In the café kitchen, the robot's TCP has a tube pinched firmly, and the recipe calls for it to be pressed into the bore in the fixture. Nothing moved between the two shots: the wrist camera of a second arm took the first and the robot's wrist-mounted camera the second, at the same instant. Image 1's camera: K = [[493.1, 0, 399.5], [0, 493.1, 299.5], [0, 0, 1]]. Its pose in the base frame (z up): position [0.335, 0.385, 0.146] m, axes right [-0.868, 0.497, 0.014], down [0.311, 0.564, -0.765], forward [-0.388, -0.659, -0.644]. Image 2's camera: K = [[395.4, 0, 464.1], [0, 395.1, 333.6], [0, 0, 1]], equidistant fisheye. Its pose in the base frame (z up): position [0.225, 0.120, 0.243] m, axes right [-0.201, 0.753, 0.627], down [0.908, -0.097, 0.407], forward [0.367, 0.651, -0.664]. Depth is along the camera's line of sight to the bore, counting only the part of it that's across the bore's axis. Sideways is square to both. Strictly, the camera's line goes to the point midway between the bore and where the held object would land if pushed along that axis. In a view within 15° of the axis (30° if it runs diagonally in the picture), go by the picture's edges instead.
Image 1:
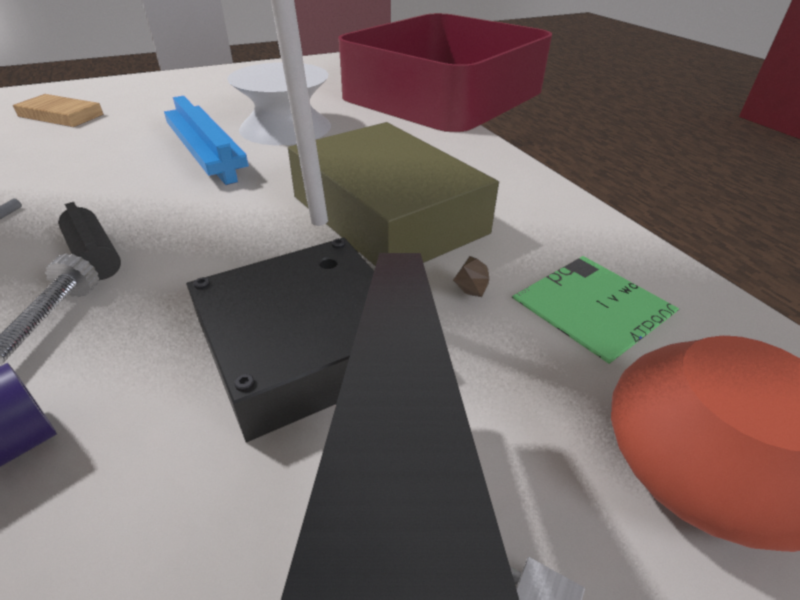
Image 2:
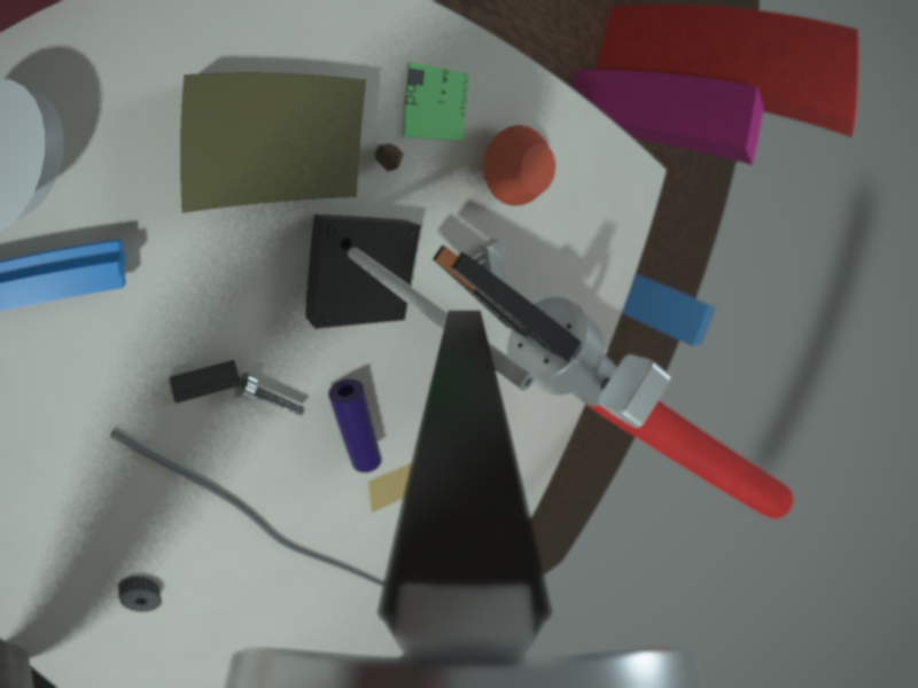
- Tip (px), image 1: [319, 221]
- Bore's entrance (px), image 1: [328, 262]
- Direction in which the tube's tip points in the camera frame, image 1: [0.03, 0.74, 0.67]
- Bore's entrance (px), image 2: [346, 244]
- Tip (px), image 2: [353, 253]
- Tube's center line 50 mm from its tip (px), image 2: [396, 285]
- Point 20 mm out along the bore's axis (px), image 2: [359, 252]
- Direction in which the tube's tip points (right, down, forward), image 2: [-0.62, -0.46, 0.64]
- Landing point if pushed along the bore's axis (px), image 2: [341, 245]
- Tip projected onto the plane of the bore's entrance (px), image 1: [323, 259]
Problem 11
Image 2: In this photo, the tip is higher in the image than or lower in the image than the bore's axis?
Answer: Lower
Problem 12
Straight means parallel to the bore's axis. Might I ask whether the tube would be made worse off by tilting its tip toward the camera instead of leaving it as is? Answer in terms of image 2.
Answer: Yes
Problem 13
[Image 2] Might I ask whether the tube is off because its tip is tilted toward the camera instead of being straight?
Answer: Yes
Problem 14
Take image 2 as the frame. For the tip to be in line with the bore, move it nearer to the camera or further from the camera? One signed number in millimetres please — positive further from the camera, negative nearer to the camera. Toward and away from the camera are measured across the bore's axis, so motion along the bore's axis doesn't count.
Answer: 3
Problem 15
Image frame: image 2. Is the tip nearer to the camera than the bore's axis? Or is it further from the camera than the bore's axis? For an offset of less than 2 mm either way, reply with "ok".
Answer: Nearer
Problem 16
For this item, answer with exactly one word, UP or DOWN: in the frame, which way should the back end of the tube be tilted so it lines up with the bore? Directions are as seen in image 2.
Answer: UP
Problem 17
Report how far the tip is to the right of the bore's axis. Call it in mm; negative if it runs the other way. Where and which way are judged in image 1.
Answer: -2
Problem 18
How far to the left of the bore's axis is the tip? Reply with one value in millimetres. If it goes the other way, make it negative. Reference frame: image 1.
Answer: 2
